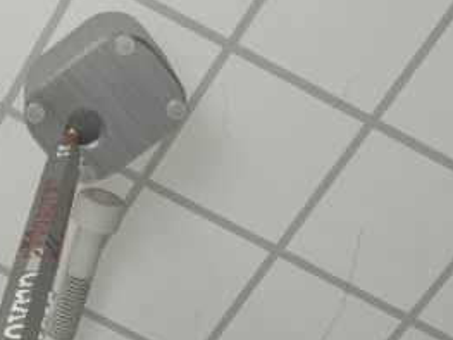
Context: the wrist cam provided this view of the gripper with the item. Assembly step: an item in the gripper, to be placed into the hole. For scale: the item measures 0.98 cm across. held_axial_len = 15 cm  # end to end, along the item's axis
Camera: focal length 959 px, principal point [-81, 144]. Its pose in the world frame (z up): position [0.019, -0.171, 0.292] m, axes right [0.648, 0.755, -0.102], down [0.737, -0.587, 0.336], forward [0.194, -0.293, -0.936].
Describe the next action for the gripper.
Swing the item's tail end 8° right, pivoting on its leading end. Move the item 3.2 mm right and 1.2 mm farther from the camera. Then slide it straight in.
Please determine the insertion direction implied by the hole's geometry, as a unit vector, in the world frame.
[0.00, 0.00, -1.00]
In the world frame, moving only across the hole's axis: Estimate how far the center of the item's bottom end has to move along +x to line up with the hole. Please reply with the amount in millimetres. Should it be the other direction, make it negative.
2.6
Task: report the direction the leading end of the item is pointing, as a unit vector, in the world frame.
[0.06, 0.13, -0.99]
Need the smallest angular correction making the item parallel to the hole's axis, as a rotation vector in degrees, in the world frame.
[-8, 4, 0]
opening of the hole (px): [83, 129]
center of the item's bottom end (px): [72, 130]
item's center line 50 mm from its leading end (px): [52, 204]
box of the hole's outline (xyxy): [65, 112, 102, 146]
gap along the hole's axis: 2.7 mm
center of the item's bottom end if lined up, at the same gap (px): [84, 132]
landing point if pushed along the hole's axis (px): [72, 127]
